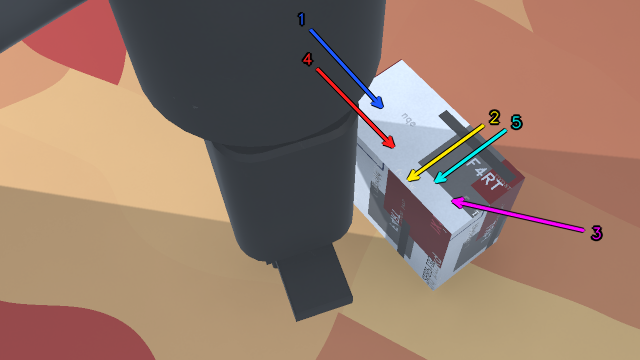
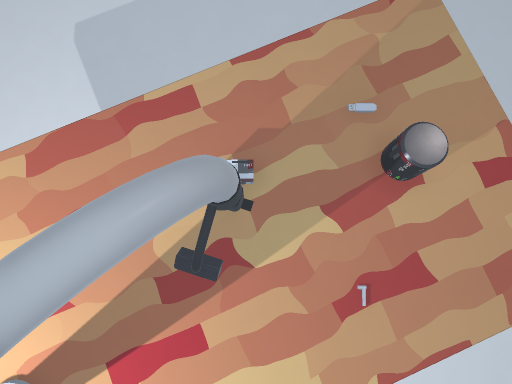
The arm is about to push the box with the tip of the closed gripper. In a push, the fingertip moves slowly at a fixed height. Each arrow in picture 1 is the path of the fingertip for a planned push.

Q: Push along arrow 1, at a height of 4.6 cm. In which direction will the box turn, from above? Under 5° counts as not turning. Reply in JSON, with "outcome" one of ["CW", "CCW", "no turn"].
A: {"outcome": "no turn"}
